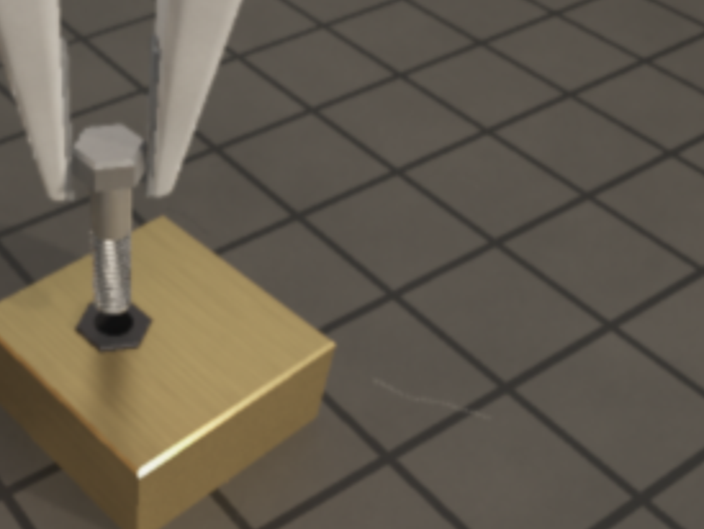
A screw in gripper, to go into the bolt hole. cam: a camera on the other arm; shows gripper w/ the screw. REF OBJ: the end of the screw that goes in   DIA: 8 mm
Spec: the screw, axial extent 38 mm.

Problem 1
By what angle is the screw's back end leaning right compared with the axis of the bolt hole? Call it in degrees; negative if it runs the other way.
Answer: -1
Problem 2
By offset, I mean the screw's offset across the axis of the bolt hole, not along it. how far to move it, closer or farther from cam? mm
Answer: farther, 1.5 mm
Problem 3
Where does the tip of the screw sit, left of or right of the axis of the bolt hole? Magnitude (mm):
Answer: left, 0.4 mm
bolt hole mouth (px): (113, 322)
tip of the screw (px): (112, 301)
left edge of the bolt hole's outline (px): (93, 322)
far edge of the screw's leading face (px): (112, 288)
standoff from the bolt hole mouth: 7.6 mm
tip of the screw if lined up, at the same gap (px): (113, 296)
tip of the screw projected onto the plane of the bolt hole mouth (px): (112, 327)
